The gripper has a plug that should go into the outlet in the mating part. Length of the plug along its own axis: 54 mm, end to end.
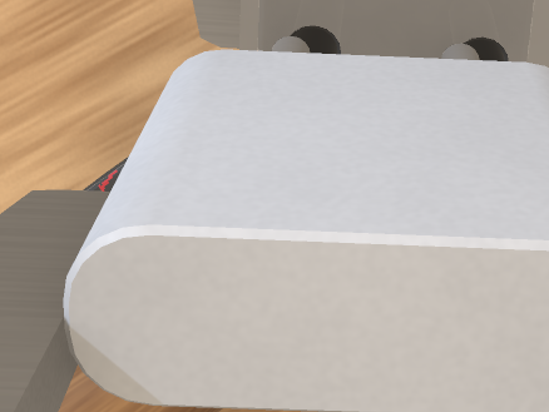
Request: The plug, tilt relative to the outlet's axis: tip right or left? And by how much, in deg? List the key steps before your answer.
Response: Tip at (375, 56)
50 mm back along its center line: (365, 298)
If it were straight, that would be at (365, 298)
The difference has a component of 0.0 px right
At about 14.14 px/mm, that's 0.0 / 14.14 = 0.0 mm
Its back end leans asin(0.0 / 50) = 0° that way
Answer: 0°

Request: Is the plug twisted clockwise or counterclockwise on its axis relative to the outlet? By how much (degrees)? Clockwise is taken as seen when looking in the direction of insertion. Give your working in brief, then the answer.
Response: Across its tip, its midline runs from (272, 52) to (478, 60)
Matched to the outlet, that would run from (272, 49) to (478, 63)
So it's rolled about 2° counterclockwise
Answer: counterclockwise, 2°

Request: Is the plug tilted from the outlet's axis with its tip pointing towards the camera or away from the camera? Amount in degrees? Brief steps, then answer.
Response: Tip at (375, 56)
50 mm back along its center line: (365, 298)
If it were straight, that would be at (365, 298)
The difference has a component of 0.0 px away from the camera
At about 12.38 px/mm, that's 0.0 / 12.38 = 0.0 mm
Its back end leans asin(0.0 / 50) = 0° that way
Answer: 0°
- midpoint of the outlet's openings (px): (396, 58)
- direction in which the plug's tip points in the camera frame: [-0.01, -0.30, 0.95]
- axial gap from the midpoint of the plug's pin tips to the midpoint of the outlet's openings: 0.1 mm
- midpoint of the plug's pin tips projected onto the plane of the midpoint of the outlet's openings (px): (375, 56)
